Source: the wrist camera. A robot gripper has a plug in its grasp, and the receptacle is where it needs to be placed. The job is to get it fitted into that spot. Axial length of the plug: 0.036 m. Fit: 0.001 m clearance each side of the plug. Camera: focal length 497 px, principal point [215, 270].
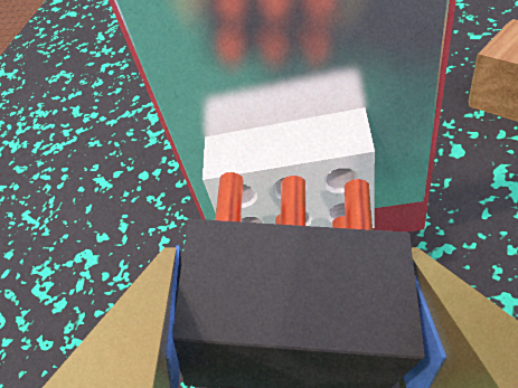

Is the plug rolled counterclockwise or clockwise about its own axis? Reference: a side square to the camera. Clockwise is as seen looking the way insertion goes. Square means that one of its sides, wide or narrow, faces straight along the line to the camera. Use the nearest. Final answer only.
clockwise
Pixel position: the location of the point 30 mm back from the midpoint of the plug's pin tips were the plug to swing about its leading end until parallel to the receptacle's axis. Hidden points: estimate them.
[300, 334]
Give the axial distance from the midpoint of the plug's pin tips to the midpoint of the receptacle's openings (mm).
14.7 mm
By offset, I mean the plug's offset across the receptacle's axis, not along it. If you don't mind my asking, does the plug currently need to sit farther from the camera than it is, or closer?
farther
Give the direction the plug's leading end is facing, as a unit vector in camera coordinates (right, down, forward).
[0.08, -0.87, 0.48]
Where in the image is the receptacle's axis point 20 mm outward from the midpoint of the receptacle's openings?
[298, 271]
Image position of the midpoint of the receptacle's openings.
[292, 205]
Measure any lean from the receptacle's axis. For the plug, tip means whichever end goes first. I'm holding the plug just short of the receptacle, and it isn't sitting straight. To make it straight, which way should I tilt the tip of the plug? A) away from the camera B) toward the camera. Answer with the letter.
A
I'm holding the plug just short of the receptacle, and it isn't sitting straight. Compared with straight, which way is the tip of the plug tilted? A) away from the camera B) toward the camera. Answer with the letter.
B
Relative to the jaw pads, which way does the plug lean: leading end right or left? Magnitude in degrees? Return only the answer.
right, 4°
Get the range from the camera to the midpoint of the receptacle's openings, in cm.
12.6 cm
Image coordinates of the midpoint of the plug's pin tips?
[289, 202]
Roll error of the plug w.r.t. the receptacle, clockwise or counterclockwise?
clockwise
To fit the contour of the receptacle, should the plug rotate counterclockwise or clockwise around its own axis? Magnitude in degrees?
counterclockwise, 14°
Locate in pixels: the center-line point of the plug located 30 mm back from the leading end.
[287, 340]
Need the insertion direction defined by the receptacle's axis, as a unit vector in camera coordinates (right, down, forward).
[0.03, -0.82, 0.56]
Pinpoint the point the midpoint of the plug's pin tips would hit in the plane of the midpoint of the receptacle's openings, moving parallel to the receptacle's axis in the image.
[286, 152]
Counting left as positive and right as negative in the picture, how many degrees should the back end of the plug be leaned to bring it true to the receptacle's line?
-4°
